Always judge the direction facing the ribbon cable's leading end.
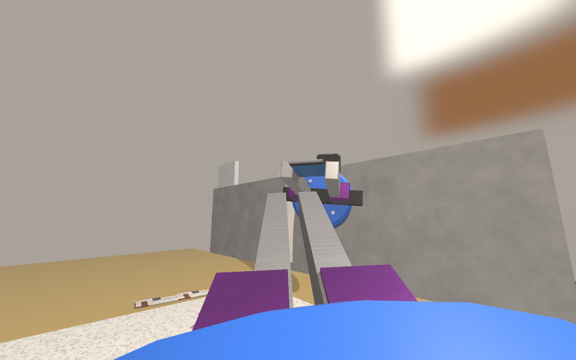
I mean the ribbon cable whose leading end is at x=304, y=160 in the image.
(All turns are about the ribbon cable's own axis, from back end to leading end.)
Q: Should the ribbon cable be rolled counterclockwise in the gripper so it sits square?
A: No
